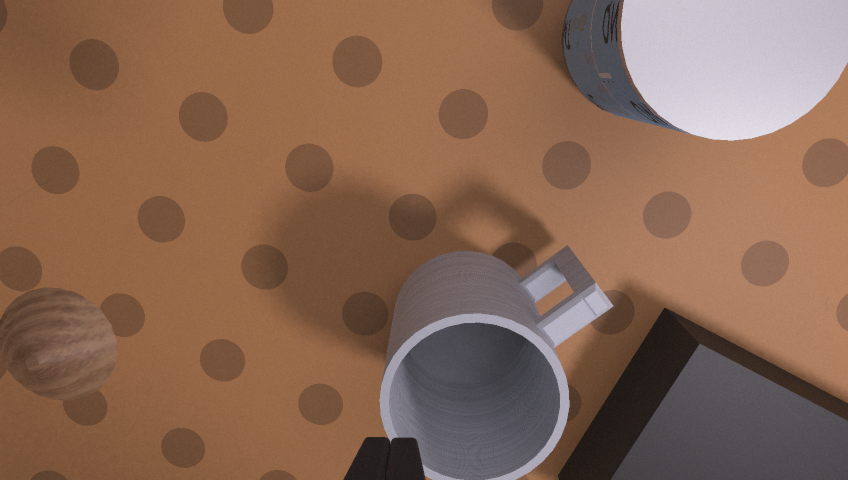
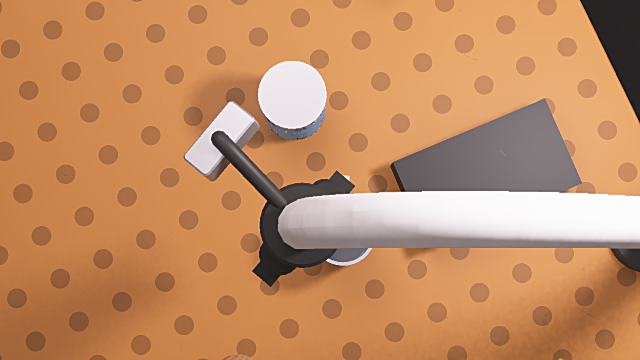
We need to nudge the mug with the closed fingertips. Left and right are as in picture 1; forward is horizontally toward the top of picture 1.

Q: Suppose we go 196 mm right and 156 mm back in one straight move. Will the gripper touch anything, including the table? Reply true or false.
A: false
